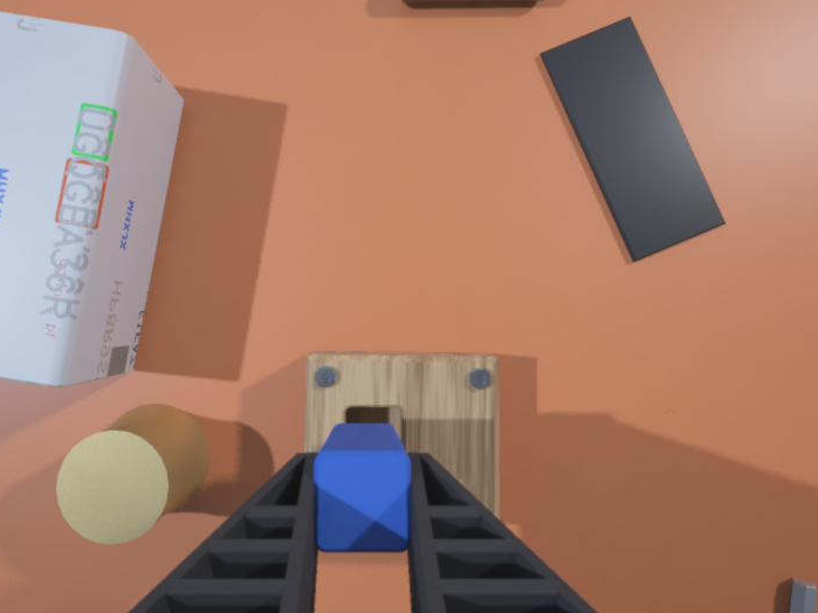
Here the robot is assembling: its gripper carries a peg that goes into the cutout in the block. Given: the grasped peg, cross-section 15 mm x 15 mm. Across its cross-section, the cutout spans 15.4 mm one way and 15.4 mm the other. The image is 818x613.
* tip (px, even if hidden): (363, 455)
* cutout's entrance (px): (373, 437)
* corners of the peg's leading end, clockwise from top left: (335, 426), (392, 426), (392, 485), (334, 485)
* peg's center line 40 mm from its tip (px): (362, 493)
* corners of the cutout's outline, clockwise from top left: (344, 406), (403, 407), (403, 467), (343, 467)
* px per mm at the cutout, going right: 3.9

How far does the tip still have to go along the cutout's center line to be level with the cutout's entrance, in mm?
Hard to tell when looking along the axis: probably 2 to 18 mm. A look from the side would help.
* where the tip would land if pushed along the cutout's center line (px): (363, 444)

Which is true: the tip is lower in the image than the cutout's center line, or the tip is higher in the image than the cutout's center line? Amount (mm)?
lower, 1.9 mm

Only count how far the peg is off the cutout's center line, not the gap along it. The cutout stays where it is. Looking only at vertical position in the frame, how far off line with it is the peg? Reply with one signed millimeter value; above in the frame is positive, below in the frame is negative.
-1.9 mm

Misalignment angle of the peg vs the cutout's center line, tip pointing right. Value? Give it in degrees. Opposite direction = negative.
0

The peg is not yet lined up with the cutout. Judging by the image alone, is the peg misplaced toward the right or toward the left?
Toward the left

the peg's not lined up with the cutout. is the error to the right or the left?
to the left

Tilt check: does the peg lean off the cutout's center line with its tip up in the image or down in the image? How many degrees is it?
down, 5°

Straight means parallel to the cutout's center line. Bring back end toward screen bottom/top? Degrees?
Toward screen bottom, 5°

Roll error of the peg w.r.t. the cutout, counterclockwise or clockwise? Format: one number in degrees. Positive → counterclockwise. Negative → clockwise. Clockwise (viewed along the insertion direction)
1
